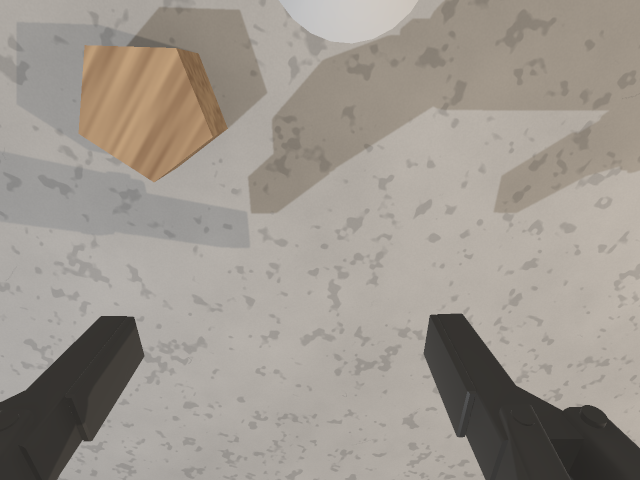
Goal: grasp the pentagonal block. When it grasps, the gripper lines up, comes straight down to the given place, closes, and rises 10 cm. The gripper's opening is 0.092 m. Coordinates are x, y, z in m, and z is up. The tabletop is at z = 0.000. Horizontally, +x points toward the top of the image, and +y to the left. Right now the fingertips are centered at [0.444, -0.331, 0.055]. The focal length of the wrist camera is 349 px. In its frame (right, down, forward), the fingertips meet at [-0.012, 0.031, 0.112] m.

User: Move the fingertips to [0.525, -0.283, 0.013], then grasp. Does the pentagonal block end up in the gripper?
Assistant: Yes
